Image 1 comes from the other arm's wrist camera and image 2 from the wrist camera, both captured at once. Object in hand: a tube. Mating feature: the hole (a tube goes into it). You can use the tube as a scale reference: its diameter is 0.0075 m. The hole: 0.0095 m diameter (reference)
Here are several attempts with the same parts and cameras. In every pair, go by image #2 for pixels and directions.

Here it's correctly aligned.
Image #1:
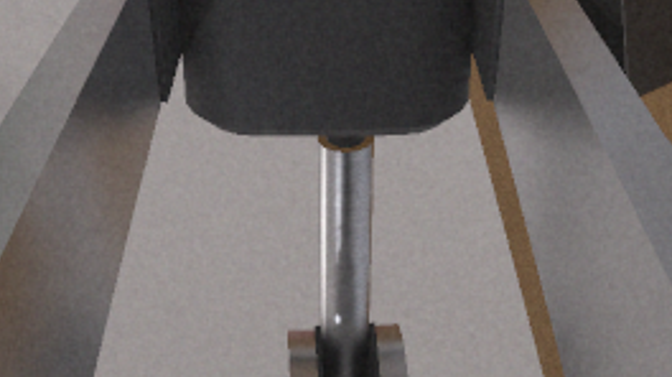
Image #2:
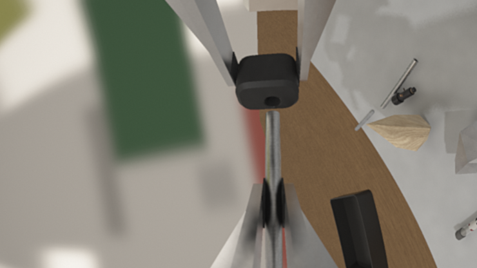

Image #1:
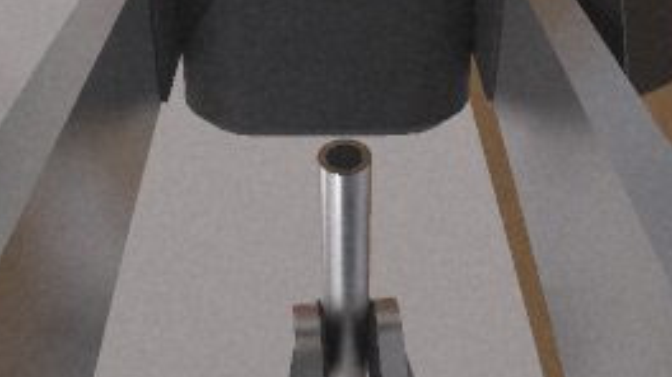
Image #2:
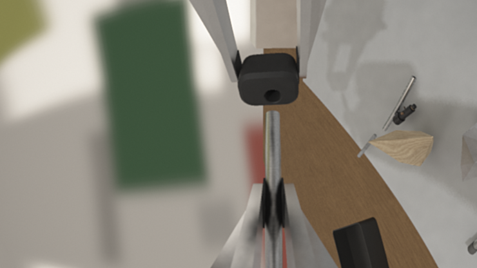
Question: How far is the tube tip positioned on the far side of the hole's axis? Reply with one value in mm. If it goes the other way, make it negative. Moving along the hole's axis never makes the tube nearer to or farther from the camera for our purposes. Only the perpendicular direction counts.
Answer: 2.0
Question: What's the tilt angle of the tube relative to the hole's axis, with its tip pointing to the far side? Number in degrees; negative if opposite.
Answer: -11
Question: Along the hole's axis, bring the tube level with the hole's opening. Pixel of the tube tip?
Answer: (273, 99)

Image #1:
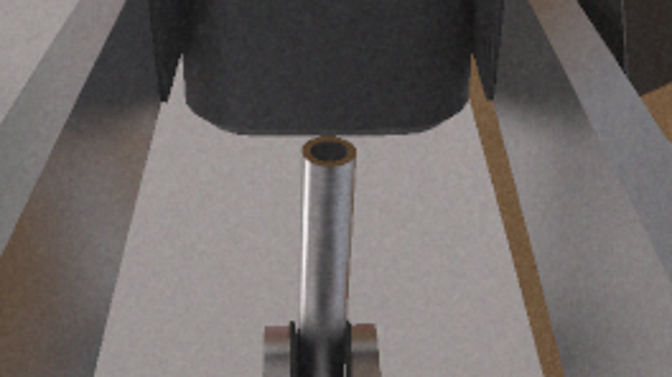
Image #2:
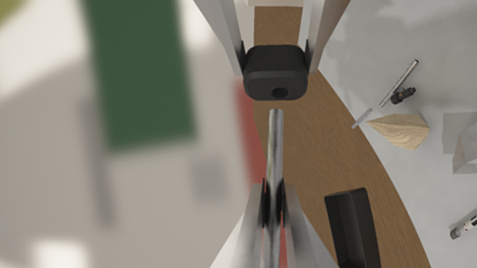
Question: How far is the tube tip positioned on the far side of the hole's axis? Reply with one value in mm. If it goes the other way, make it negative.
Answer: 1.4
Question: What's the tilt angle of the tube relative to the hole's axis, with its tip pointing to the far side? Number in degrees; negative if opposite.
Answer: -3
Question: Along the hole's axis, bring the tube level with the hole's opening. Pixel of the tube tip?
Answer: (276, 95)

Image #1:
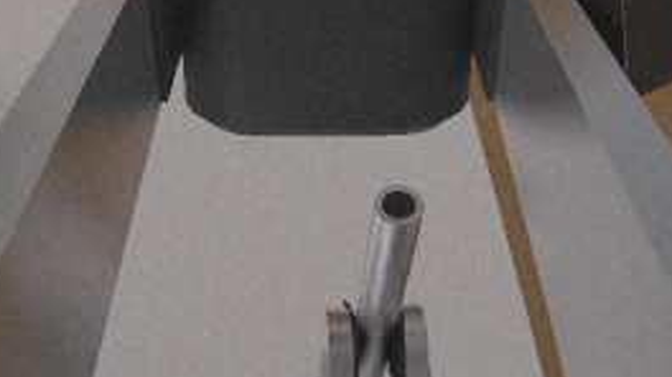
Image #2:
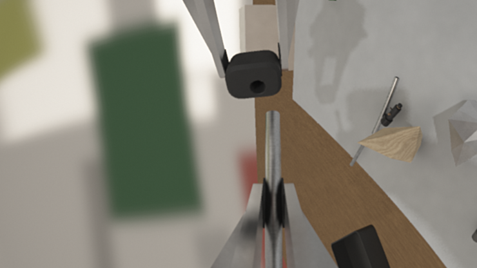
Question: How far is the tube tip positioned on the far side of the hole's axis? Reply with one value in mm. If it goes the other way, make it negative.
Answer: 3.4
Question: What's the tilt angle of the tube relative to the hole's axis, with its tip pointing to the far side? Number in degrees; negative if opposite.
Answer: -19
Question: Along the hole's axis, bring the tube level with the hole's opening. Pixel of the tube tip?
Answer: (271, 91)

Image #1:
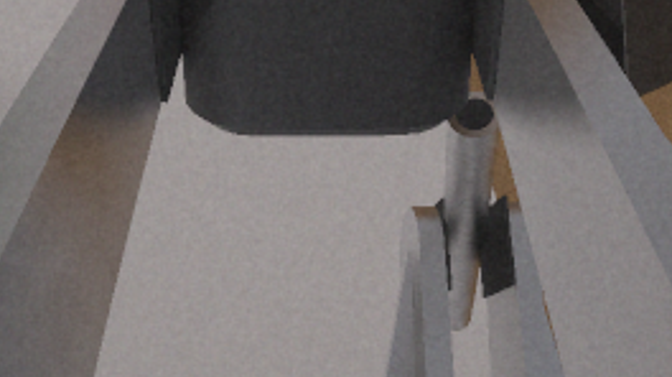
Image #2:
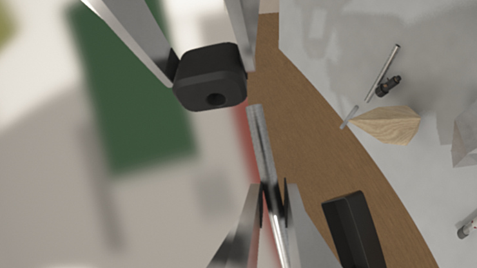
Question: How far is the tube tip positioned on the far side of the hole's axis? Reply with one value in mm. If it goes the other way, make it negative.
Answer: -3.2
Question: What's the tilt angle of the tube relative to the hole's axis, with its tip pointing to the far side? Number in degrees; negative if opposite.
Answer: -27
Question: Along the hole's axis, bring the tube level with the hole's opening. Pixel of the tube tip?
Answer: (253, 96)
